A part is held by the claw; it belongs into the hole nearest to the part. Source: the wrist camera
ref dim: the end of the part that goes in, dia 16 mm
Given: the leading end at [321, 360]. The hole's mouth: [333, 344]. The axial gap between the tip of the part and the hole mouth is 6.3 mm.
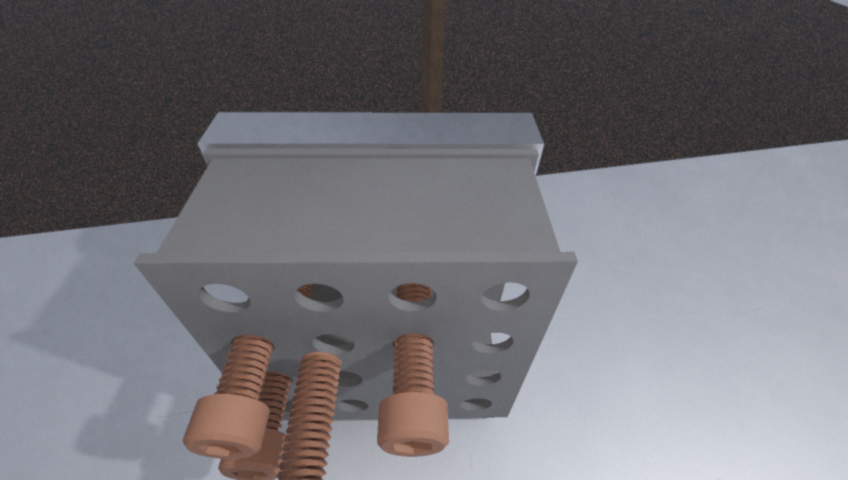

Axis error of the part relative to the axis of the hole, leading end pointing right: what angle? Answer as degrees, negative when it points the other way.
0.0
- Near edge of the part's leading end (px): [322, 351]
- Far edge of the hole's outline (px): [331, 354]
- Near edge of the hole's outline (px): [335, 334]
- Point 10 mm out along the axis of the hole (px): [329, 368]
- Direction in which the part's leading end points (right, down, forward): [-0.01, -0.73, 0.69]
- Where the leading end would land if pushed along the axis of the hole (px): [323, 345]
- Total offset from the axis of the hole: 4.2 mm
